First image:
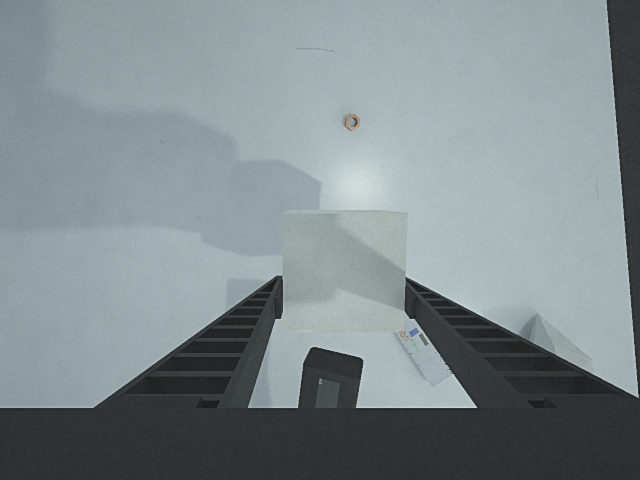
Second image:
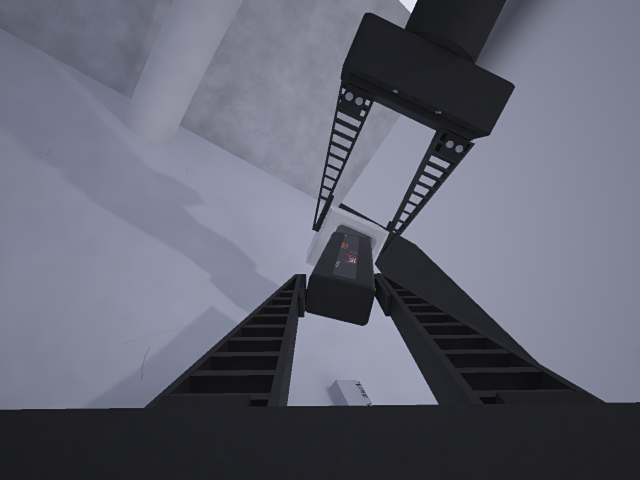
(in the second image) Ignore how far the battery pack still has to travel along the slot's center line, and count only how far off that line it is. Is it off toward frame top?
Yes
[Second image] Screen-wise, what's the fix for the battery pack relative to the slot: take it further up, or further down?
Take it further down on the screen.
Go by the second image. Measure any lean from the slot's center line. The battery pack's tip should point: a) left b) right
a
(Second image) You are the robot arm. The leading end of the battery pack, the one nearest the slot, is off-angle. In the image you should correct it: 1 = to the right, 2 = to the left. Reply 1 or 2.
2
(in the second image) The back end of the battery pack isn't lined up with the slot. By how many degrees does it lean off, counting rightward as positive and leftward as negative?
-8°
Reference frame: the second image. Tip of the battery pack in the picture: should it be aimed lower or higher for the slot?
lower
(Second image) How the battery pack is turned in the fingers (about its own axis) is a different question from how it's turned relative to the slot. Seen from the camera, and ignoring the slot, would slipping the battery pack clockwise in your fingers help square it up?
No
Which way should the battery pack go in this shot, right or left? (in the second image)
It should go right.
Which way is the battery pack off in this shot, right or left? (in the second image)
It's off to the left.
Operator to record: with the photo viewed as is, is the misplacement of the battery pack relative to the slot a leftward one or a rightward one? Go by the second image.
Leftward
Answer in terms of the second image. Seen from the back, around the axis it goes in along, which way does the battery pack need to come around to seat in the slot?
Clockwise
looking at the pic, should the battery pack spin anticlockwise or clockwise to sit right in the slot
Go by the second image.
clockwise
